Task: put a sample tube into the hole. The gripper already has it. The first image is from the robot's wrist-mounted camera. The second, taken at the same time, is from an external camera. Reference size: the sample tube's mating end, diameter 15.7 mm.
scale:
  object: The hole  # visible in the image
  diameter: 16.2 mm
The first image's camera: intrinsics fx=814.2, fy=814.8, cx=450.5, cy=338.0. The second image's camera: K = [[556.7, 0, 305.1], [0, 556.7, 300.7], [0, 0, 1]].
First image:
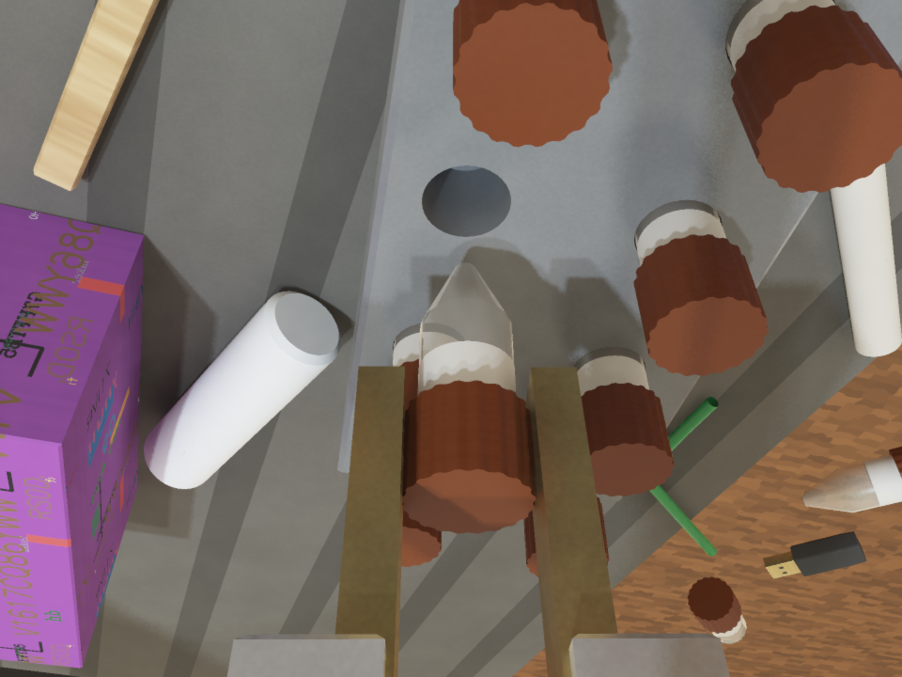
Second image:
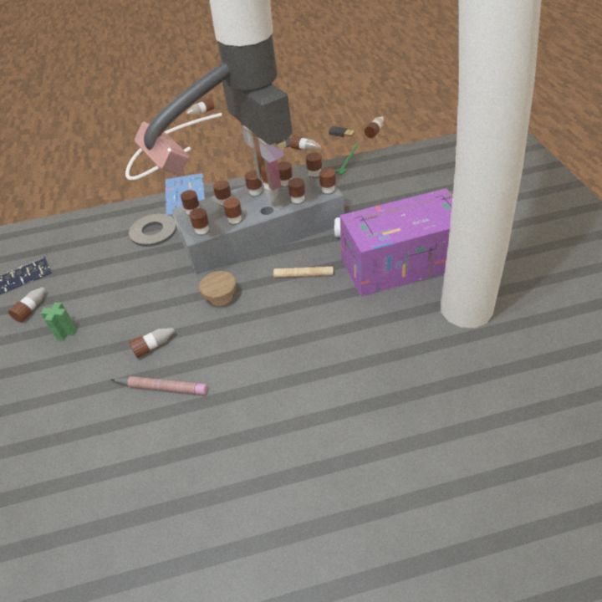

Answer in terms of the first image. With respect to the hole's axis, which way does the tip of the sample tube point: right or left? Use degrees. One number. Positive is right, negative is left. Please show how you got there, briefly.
Tip at [465, 270]
30 mm back along its center line: [467, 406]
If it were straight, that would be at [466, 401]
The difference has a component of 0.5 px right
At about 6.35 px/mm, that's 0.5 / 6.35 = 0.1 mm
Its back end leans asin(0.1 / 30) = 0° that way
Answer: 0
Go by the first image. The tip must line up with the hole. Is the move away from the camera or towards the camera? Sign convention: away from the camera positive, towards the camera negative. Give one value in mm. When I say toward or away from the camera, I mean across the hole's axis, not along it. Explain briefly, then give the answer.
The first image: tip at [465, 270], hole at [466, 202]
The second image: tip at [272, 202], hole at [267, 210]
Let g be the gap along the axis, d the offset away from the first image's camera, and s the offset to the right in the first image
s ≈ -0.3 mm
In the first image it looks 12.1 mm out along the axis: 0.62 g + 0.79 d = 12.1
In the second image it looks 7.9 mm across the axis (right is positive): 0.89 d - 0.45 s = 7.9
Solving: g = 8.4 mm, d = 8.7 mm
Answer: -8.7
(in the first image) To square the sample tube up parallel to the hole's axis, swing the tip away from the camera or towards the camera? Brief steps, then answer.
If it were straight, the sample tube would be seen about 43° from end-on
It's seen about 46° from end-on
Its back end leans 46 - 43 = 3° away from the camera, so its tip points towards the camera
Answer: away
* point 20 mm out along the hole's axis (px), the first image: [467, 279]
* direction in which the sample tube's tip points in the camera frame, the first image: [0.00, -0.77, 0.63]
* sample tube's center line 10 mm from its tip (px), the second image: [271, 195]
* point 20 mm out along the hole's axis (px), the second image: [264, 197]
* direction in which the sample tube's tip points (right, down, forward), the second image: [0.03, 0.71, 0.71]
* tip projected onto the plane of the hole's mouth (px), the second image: [273, 207]
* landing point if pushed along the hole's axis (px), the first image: [464, 239]
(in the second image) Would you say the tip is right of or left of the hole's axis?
right
